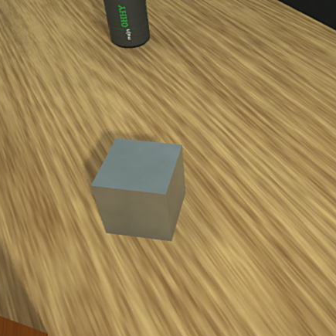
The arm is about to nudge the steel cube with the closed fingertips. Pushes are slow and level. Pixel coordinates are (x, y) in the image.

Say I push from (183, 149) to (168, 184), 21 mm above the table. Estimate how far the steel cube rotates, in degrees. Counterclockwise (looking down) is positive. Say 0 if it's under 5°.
-27
